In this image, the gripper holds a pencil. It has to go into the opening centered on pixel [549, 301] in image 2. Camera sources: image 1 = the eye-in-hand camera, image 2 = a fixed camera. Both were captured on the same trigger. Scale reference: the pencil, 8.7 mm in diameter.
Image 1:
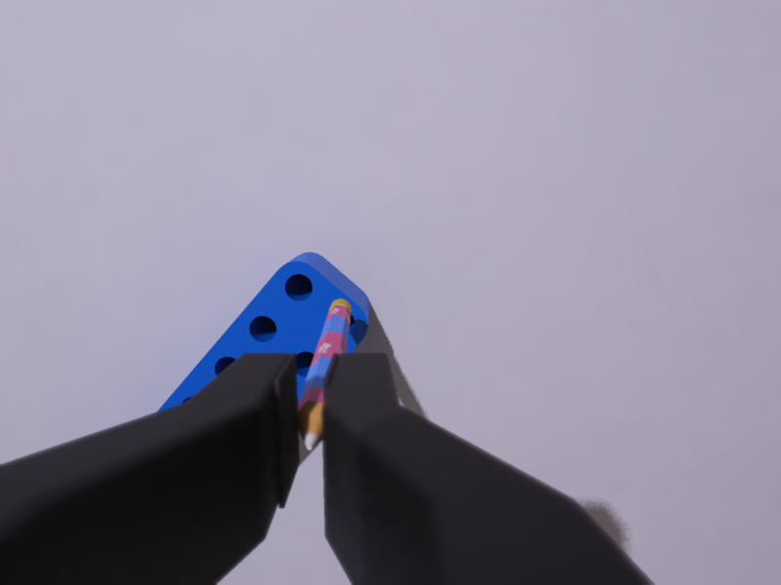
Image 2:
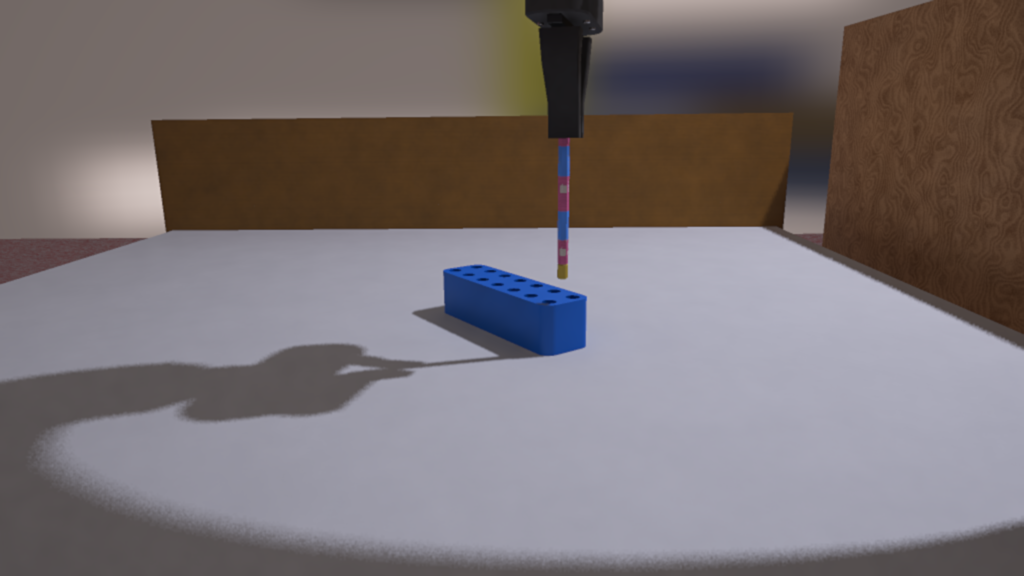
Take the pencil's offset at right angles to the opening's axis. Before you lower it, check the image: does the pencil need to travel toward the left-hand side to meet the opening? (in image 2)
Yes
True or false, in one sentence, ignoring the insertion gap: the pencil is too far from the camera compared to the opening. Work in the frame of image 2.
False, it is not too far from the camera.
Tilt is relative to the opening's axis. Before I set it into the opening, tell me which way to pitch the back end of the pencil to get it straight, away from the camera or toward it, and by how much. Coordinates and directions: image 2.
Away from the camera by 2°
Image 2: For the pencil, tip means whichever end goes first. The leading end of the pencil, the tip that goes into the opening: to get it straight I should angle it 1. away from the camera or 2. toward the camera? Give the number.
2
